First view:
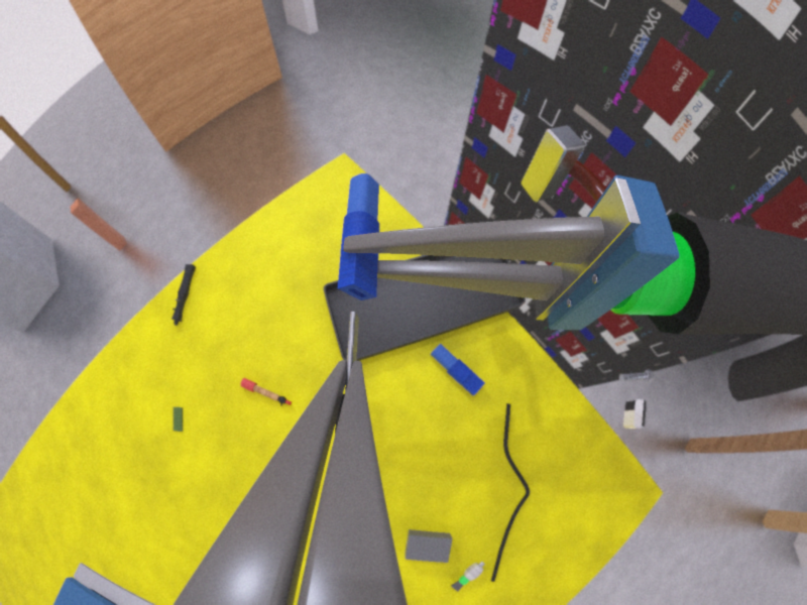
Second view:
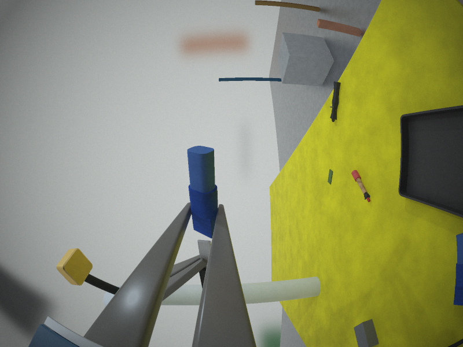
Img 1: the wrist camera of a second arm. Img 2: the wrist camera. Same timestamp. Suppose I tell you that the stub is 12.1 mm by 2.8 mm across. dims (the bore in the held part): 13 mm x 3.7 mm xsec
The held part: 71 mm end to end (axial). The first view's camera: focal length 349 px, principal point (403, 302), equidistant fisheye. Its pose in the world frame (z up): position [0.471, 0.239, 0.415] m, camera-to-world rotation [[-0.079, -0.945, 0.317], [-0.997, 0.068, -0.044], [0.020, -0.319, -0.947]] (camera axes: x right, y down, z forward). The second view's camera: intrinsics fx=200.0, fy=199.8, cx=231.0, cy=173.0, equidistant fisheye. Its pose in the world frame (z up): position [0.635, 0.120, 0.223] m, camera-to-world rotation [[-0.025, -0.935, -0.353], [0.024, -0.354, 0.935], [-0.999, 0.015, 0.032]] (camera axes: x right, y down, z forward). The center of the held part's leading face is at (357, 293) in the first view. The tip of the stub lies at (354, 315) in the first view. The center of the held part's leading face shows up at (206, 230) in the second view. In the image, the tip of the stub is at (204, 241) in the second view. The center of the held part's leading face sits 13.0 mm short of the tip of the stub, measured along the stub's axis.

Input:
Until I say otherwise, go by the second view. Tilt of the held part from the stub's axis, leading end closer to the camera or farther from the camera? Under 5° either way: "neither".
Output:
neither
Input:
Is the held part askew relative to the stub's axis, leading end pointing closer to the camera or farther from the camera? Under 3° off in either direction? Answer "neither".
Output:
neither
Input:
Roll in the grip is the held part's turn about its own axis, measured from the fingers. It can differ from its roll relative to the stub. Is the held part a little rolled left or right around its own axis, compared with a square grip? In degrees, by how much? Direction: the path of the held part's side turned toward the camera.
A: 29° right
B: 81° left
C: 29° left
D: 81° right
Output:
C
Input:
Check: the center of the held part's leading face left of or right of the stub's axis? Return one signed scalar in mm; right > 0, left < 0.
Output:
+2.7
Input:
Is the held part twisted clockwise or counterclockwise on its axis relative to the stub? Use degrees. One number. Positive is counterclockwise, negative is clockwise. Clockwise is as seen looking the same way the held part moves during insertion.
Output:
-29
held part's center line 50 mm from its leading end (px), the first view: (362, 211)
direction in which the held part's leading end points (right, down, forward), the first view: [0.00, 0.94, -0.35]
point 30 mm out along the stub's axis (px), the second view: (201, 215)
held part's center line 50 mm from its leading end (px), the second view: (202, 178)
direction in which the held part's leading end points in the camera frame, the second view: [-0.01, 0.90, 0.43]
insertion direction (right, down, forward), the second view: [-0.01, 0.89, 0.45]
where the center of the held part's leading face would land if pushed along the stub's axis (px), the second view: (207, 241)
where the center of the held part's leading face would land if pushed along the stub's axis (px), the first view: (355, 317)
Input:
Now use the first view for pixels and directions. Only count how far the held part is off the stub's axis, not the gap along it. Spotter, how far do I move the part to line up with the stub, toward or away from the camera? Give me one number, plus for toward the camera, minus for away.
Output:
+2.8 mm
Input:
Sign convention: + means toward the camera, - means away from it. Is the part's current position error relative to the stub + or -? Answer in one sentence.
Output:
The error is -.
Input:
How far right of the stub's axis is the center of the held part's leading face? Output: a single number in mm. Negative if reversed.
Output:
+0.5
